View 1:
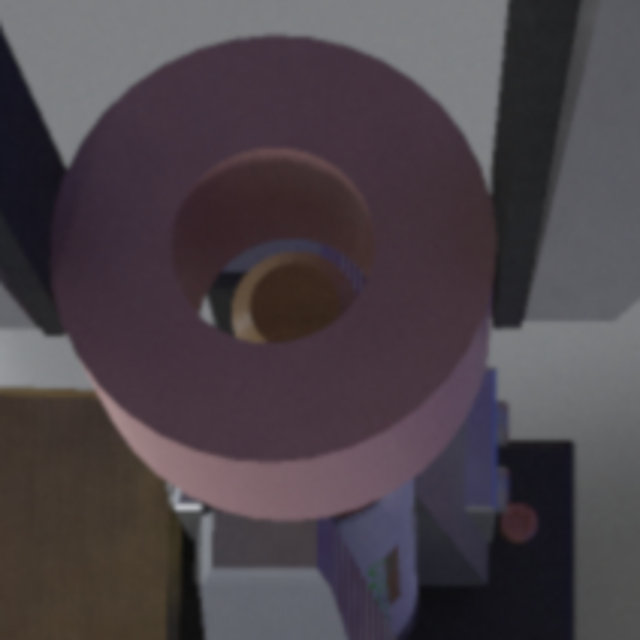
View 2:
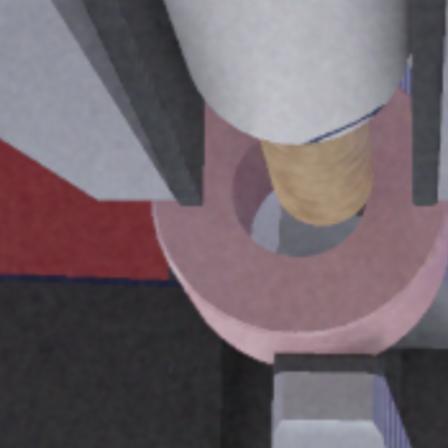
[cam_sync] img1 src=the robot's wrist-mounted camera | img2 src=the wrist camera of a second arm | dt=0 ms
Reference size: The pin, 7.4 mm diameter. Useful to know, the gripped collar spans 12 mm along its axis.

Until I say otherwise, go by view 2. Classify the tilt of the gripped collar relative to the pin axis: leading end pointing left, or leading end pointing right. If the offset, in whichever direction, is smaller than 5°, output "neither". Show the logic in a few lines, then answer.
Leading end at [299, 191]
10 mm back along its center line: [311, 230]
If it were straight, that would be at [308, 229]
The difference has a component of 3.0 px right
At about 12.38 px/mm, that's 3.0 / 12.38 = 0.2 mm
Its rear end leans asin(0.2 / 10) = 1° that way, so its leading end points left
=> neither

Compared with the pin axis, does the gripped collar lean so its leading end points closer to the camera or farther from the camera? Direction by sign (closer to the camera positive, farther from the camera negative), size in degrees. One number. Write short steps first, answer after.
Leading end at [299, 191]
10 mm back along its center line: [311, 230]
If it were straight, that would be at [308, 229]
The difference has a component of 1.7 px closer to the camera
At about 11.99 px/mm, that's 1.7 / 11.99 = 0.1 mm
Its rear end leans asin(0.1 / 10) = 1° that way, so its leading end points farther from the camera
=> -1

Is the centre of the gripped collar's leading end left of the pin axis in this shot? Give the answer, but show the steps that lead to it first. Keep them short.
Leading end at [299, 191], pin at [323, 181]
Gap along the axis ≈ 2.2 mm
Pushed straight on, it lands at [297, 181]
Its miss has a component of 25.6 px left
Scale that way ≈ 13.63 px/mm
Offset = 25.6 / 13.63 = 1.9 mm
=> Yes
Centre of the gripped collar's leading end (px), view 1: [290, 326]
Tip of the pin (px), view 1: [294, 306]
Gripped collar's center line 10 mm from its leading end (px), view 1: [275, 258]
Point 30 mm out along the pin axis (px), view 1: [246, 70]
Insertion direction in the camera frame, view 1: [0.02, 0.14, 0.99]
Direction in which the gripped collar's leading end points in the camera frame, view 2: [-0.03, -0.12, -0.99]
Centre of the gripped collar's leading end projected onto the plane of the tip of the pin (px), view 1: [293, 338]

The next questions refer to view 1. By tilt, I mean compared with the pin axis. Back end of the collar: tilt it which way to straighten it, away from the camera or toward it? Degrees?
Toward the camera, 2°
